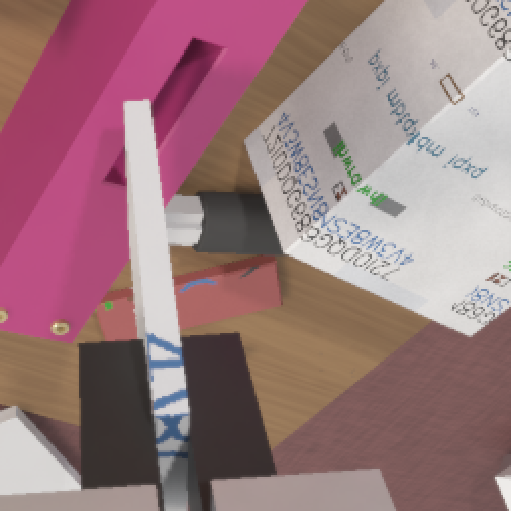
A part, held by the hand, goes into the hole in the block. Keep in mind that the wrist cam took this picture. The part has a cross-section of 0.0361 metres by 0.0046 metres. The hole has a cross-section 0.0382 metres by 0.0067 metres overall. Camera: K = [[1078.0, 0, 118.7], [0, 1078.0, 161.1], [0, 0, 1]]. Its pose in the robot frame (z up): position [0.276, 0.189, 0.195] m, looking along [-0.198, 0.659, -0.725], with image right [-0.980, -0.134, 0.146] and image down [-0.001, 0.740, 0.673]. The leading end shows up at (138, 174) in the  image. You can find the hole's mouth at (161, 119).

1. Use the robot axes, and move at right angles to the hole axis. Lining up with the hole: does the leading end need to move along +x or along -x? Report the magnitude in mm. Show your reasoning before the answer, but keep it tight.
Move right ≈ 6.9 mm, along [-0.94, -0.33, 0.00]
Move to the far side ≈ -1.1 mm, along [-0.33, 0.94, 0.00]
x: 6.9 × -0.94 + -1.1 × -0.33 = -6.1 mm
Final answer: 6.1 mm -x
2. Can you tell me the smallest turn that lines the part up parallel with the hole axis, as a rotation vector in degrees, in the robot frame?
[1, -5, 0]
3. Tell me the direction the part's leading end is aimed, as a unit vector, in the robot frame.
[-0.09, -0.01, -1.00]
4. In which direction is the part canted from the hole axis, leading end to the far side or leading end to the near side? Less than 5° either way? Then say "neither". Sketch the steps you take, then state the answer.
If it were straight, the part would be seen about 44° from end-on
It's seen about 44° from end-on
Its rear end leans 44 - 44 = 0°
Final answer: neither
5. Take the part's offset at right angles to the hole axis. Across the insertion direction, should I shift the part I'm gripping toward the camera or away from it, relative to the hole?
I should shift it toward the camera.
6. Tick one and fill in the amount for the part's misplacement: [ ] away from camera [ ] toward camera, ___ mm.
Away from camera, 1.1 mm
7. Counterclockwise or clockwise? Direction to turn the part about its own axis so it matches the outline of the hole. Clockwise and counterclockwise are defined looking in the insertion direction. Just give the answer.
clockwise
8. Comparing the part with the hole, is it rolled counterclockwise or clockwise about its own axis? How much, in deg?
28° counterclockwise
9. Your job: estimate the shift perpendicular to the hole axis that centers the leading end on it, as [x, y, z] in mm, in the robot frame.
[-6.1, -3.3, 0.0]
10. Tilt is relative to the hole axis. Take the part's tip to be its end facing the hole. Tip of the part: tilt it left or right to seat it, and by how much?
Left by 5°
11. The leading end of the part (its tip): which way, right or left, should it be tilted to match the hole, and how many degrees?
Left, 5°
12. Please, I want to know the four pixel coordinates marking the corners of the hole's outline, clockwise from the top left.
(194, 39), (224, 50), (133, 190), (104, 182)
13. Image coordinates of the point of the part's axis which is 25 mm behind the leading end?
(149, 274)
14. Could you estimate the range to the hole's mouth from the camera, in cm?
21.1 cm
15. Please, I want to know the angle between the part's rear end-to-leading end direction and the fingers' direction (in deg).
18
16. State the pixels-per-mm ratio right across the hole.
5.1
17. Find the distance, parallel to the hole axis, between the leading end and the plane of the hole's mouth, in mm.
12.2 mm
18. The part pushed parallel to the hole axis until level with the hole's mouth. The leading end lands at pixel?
(128, 132)
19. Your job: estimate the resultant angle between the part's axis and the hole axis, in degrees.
5
